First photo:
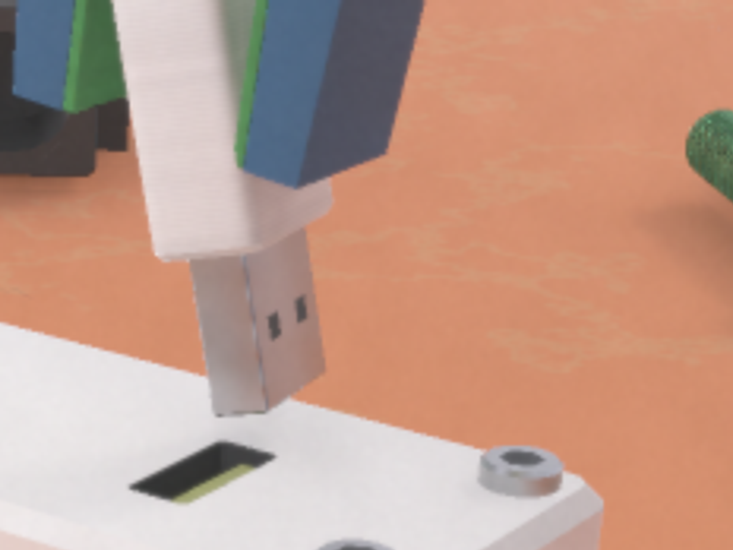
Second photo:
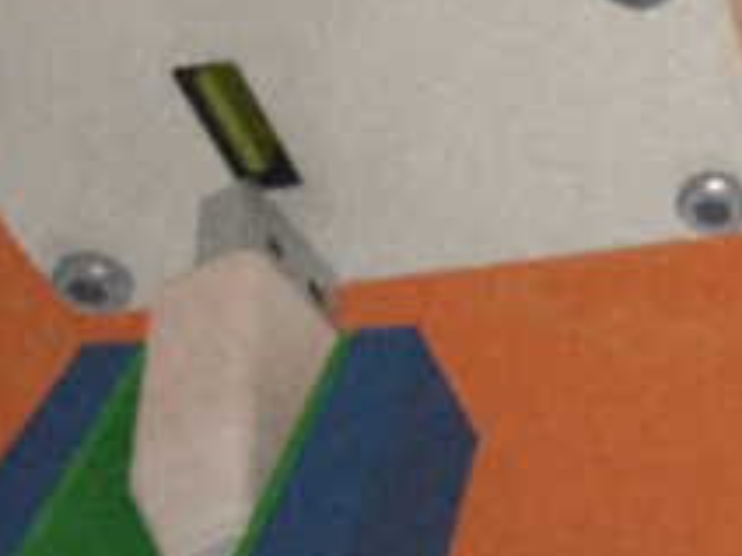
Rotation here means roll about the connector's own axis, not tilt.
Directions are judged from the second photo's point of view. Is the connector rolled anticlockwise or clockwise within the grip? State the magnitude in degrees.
10° anticlockwise

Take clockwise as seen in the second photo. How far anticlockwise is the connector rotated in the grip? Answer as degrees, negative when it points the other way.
10
